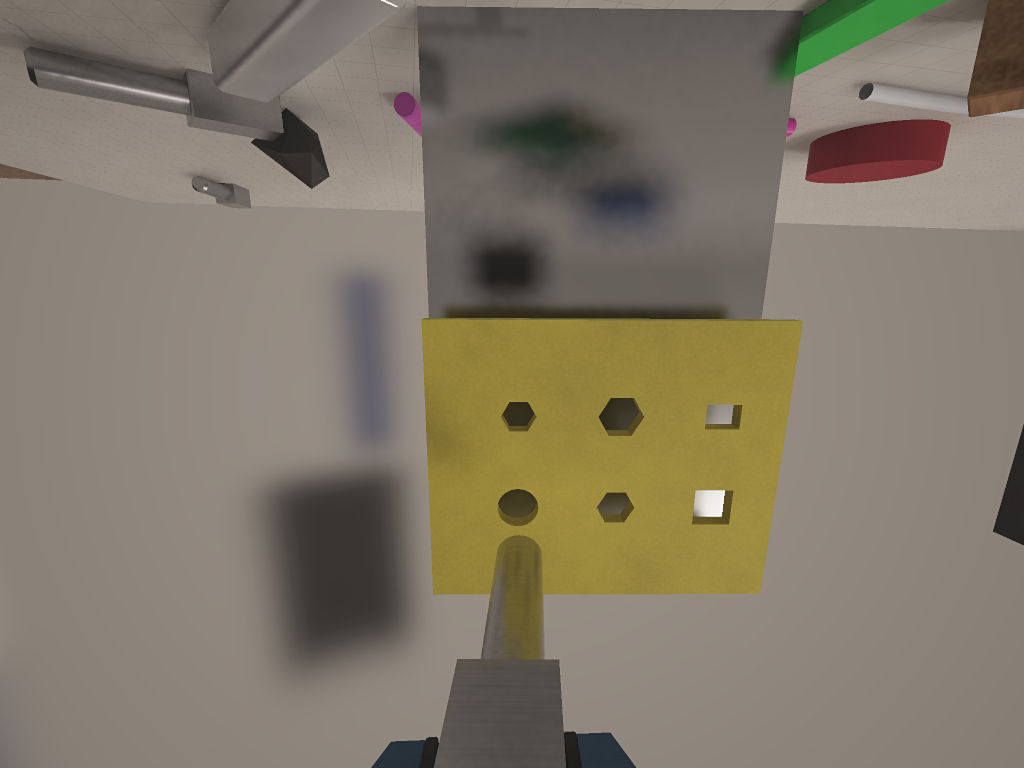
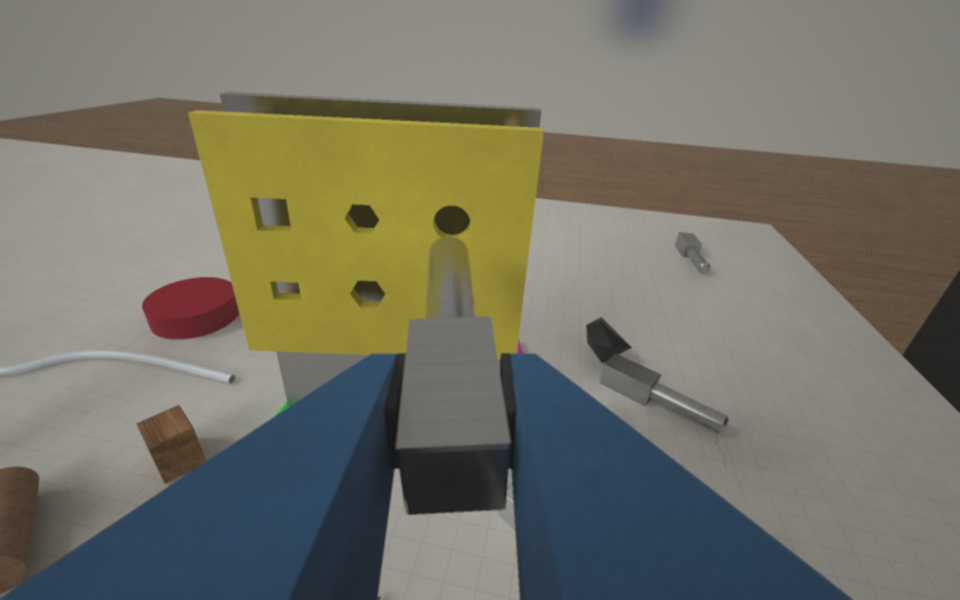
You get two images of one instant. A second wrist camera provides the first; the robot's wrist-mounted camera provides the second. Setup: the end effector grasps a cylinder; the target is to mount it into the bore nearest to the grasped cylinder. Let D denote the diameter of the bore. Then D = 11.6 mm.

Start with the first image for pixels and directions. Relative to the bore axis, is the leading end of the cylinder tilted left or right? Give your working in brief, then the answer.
Leading end at (519, 552)
30 mm back along its center line: (513, 649)
If it were straight, that would be at (524, 656)
The difference has a component of 10.3 px left
At about 5.77 px/mm, that's 10.3 / 5.77 = 1.8 mm
Its tail end leans asin(1.8 / 30) = 3° that way, so its leading end points right
Final answer: right
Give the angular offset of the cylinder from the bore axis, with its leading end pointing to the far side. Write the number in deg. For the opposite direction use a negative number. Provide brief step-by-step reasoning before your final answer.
If it were straight, the cylinder would be seen about 34° from end-on
It's seen about 32° from end-on
Its tail end leans 34 - 32 = 2° to the near side, so its leading end points to the far side
Final answer: 2
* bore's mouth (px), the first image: (517, 507)
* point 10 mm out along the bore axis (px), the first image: (518, 527)
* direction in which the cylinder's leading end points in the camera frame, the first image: [0.05, -0.20, 0.98]
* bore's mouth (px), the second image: (451, 223)
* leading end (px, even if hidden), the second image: (448, 252)
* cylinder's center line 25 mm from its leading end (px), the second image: (450, 304)
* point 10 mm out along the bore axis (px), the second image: (450, 236)
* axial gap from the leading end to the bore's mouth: 21.0 mm
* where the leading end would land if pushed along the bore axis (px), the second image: (451, 223)
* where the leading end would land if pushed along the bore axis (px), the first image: (517, 507)
